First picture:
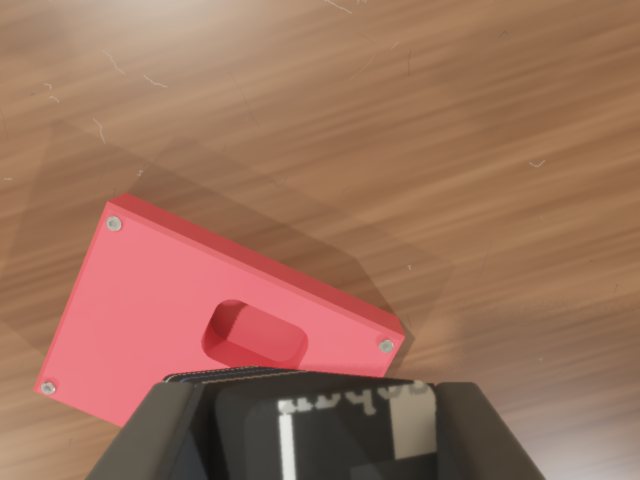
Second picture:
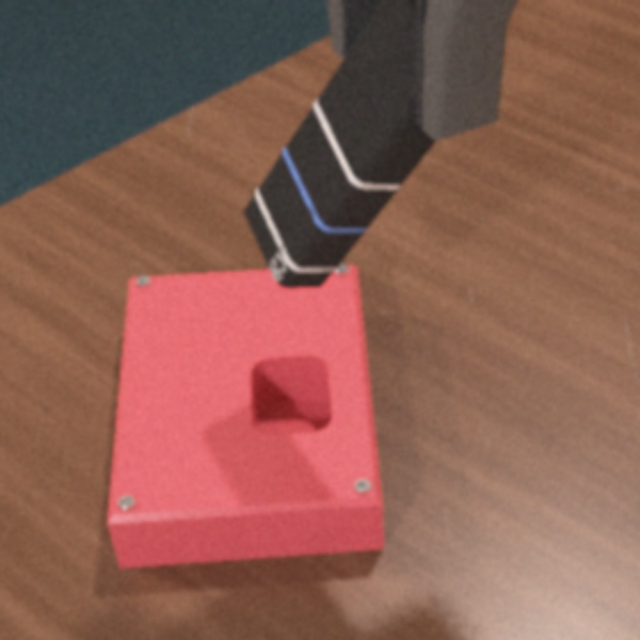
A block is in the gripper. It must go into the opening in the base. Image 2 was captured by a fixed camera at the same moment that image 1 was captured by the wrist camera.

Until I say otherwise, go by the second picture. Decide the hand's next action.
Swing the block's back end 30 degrees left and 13 degrees farther from the camera, pivoting on its tip. Twist it 26 degrees clockwise, as seen from its back end. Move the block 7 mm closer to the camera. Then guide it straight in.
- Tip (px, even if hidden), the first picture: (214, 402)
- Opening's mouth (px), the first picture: (254, 343)
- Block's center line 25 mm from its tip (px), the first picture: (237, 411)
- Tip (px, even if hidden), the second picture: (283, 248)
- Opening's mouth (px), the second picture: (290, 394)
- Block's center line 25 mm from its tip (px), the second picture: (324, 191)
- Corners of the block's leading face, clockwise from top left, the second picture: (241, 208), (288, 209), (325, 287), (278, 288)
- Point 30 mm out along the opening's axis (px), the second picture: (283, 319)
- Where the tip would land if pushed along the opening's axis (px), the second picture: (295, 378)
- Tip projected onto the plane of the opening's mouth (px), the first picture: (238, 330)

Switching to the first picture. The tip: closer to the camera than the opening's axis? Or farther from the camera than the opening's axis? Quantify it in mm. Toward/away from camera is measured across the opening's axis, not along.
3 mm closer
